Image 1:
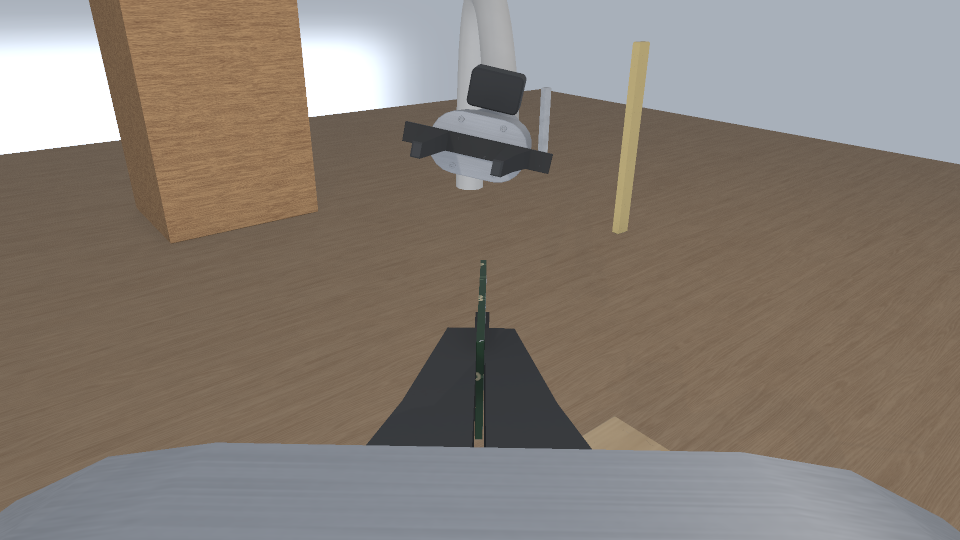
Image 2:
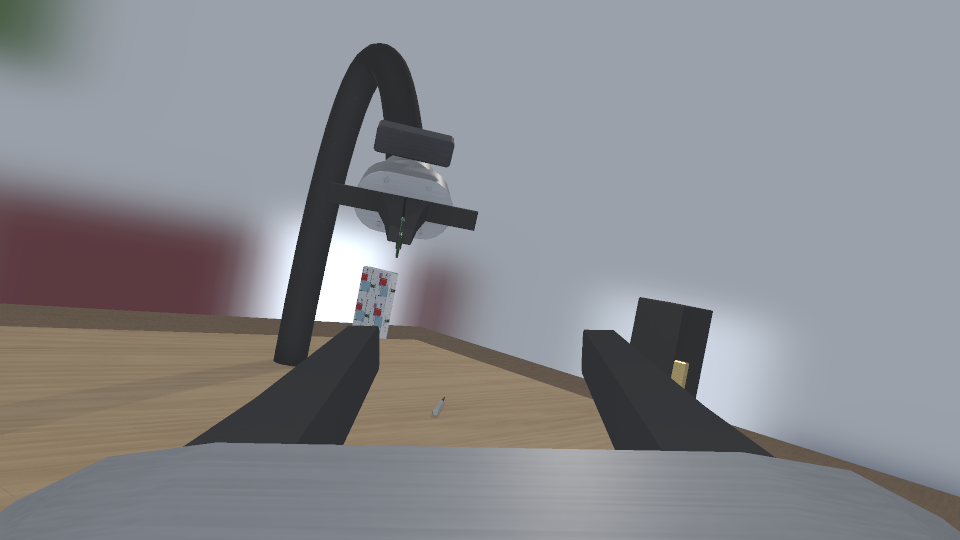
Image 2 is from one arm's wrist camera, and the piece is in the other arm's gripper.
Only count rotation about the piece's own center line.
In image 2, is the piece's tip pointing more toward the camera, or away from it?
toward
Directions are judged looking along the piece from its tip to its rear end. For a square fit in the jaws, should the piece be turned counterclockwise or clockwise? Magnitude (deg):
0°
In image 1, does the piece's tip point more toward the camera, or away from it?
away
